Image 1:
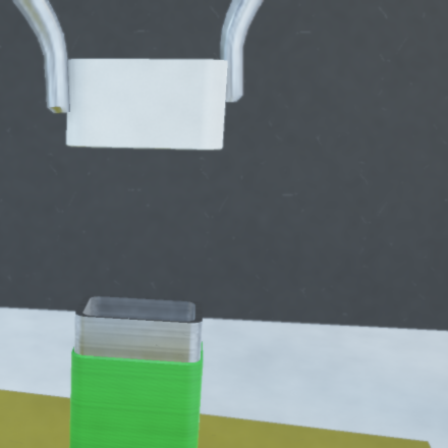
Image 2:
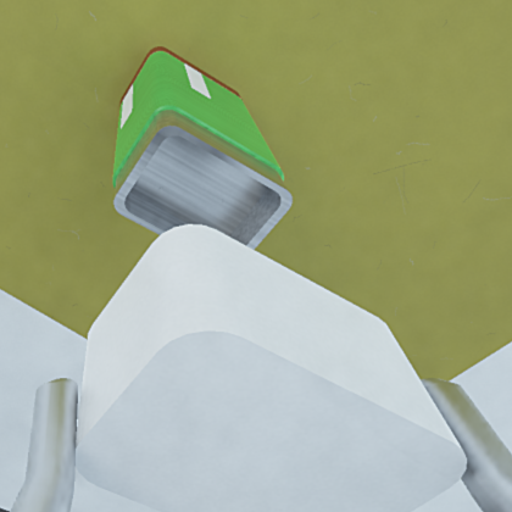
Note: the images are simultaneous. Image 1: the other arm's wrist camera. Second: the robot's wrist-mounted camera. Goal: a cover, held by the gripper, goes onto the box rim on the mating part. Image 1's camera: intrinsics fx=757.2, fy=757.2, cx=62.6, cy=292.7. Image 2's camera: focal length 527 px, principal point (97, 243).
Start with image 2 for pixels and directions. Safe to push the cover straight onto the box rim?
Yes. It's lined up and straight, so guide it straight on.
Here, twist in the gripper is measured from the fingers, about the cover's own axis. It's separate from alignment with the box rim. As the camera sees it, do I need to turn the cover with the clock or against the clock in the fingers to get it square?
against
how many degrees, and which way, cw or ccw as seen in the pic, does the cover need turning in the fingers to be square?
29° ccw
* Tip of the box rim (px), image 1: (140, 308)
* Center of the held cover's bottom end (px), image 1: (145, 144)
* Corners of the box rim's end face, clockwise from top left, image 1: (85, 294), (201, 301), (202, 323), (73, 316)
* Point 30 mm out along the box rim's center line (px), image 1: (143, 225)
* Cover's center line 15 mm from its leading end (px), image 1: (146, 99)
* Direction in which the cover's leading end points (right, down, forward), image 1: [-0.01, 0.97, 0.25]
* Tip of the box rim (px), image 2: (201, 202)
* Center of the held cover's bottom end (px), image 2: (235, 341)
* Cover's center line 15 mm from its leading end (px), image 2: (249, 402)
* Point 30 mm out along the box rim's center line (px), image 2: (214, 260)
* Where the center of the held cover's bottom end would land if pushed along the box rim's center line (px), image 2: (203, 203)
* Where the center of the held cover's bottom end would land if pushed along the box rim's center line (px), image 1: (138, 308)
